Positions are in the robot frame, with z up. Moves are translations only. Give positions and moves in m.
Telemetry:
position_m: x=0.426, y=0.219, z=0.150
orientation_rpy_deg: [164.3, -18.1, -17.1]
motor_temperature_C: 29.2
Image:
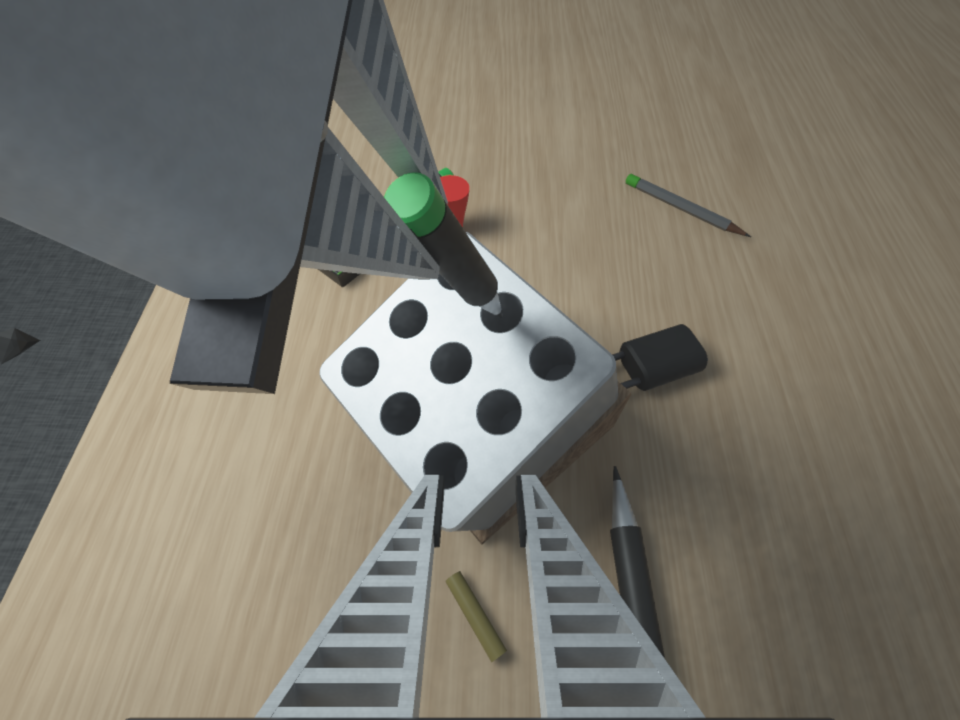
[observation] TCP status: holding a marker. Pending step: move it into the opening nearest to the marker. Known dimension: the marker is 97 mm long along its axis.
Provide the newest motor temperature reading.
29.2 C
